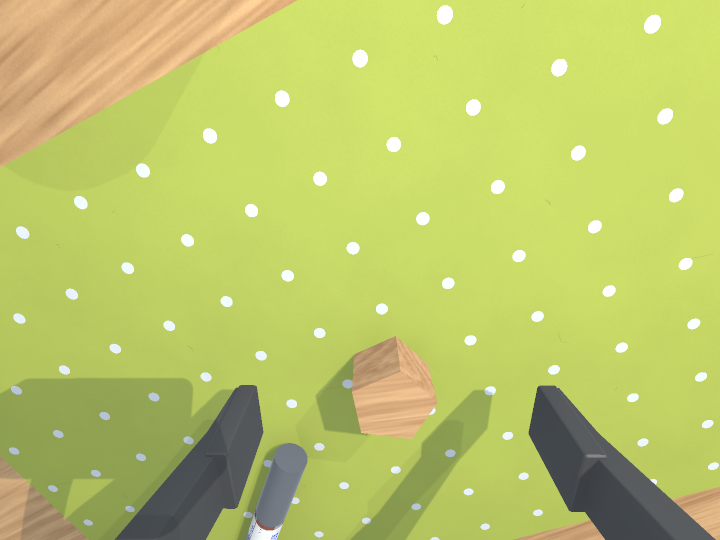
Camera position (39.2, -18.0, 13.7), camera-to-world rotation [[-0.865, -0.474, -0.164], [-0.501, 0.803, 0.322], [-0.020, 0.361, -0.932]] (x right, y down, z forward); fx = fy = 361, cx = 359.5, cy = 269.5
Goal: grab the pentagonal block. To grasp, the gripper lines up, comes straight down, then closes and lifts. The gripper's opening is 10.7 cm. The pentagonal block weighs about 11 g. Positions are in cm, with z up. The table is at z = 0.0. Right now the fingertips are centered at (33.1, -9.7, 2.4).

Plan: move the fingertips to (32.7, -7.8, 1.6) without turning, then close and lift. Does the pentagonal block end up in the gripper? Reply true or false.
true

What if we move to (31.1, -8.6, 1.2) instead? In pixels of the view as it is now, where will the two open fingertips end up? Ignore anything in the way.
(298, 424) and (539, 424)

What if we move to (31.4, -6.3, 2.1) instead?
(265, 471) and (508, 473)

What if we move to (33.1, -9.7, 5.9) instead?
(229, 490) and (580, 493)
